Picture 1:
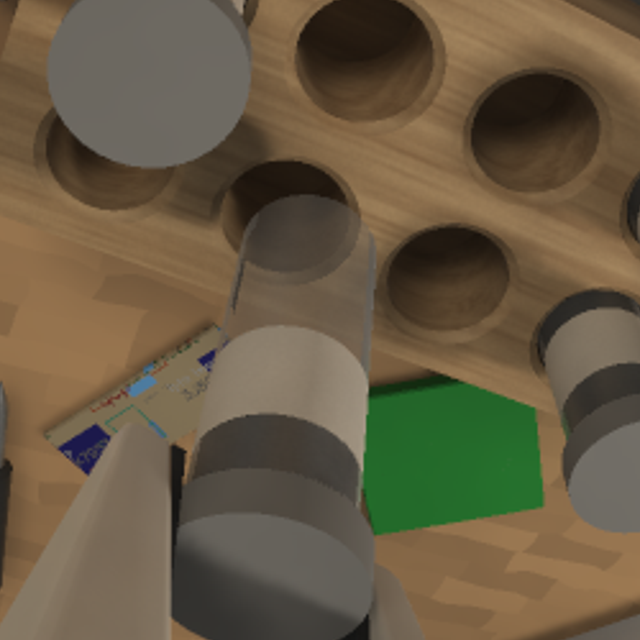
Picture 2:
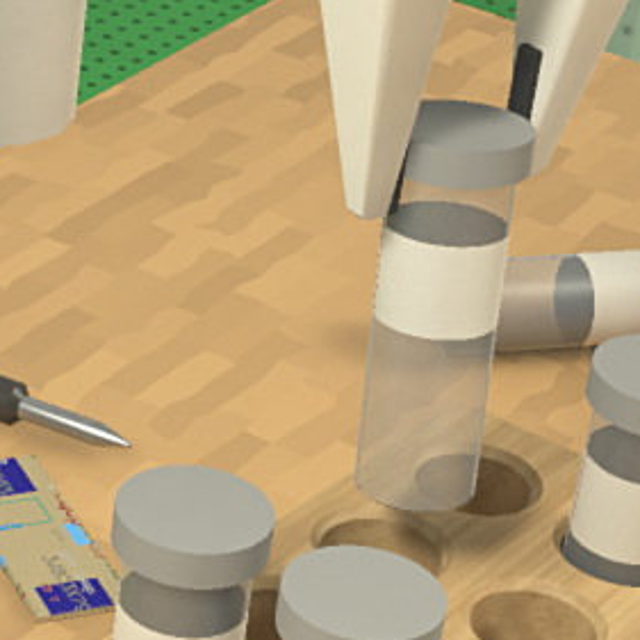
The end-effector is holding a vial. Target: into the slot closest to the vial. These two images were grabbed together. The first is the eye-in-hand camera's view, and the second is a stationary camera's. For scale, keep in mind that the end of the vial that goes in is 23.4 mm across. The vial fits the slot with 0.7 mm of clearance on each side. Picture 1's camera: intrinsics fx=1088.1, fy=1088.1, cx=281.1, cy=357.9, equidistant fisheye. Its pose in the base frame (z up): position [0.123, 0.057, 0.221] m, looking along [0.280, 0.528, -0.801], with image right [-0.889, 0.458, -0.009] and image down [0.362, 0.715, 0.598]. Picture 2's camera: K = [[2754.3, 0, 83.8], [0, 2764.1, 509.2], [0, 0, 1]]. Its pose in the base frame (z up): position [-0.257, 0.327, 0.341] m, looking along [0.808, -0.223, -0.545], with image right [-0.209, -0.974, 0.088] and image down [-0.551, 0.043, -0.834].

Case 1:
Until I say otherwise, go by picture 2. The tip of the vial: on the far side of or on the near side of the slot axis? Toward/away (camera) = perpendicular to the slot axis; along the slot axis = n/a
Near side
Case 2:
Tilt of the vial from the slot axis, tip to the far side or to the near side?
Near side
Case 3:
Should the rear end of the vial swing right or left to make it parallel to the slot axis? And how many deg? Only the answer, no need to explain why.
3 degrees right
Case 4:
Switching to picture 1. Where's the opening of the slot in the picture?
[285, 222]
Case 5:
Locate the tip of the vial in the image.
[309, 249]
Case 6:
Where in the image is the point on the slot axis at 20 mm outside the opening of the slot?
[284, 279]
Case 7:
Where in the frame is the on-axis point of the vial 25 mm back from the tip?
[296, 339]
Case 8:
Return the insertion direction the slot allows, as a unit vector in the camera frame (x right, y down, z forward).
[0.01, -0.60, 0.80]
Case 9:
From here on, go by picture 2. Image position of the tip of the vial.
[413, 488]
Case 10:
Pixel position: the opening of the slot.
[382, 544]
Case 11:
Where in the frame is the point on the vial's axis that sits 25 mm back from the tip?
[428, 370]
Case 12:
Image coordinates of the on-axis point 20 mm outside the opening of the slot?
[397, 459]
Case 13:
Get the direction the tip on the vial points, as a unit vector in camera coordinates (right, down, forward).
[-0.06, 0.89, 0.45]
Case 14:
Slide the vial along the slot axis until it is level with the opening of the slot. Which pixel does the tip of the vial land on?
[400, 561]
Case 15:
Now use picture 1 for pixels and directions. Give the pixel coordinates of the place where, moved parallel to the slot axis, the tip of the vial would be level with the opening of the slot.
[308, 202]
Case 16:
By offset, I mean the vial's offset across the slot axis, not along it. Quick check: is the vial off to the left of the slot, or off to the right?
It's off to the right.
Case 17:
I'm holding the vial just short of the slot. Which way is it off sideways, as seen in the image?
Right.
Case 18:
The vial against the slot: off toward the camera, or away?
toward the camera
